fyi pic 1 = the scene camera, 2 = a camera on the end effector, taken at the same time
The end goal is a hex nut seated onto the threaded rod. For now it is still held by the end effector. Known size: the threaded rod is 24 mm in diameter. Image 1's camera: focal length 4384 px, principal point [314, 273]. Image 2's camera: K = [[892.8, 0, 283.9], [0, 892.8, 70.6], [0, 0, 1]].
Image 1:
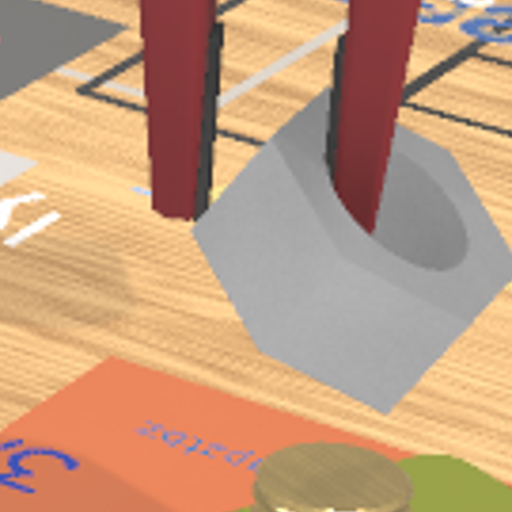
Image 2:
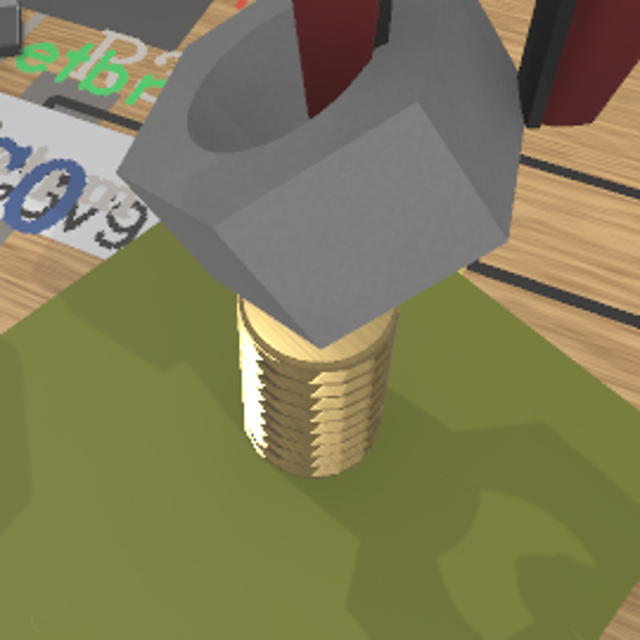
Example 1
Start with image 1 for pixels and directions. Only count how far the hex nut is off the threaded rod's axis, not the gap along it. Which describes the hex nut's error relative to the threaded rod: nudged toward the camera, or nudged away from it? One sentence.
It's nudged away from the camera.
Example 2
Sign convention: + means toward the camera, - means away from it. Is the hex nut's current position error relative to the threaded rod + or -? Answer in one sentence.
The error is -.
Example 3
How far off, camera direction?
3.3 mm too far from the camera.
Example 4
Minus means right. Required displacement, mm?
-5.2 mm
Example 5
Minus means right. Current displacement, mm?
5.2 mm
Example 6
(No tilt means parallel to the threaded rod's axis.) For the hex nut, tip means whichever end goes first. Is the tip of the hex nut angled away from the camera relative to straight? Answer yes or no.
yes
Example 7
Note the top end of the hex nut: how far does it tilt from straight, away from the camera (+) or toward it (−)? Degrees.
-11°
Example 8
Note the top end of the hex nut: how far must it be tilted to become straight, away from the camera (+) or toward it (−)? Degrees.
11°
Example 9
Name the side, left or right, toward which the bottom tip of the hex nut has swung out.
left
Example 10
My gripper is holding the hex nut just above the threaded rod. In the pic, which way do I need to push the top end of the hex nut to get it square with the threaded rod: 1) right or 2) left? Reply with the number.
2
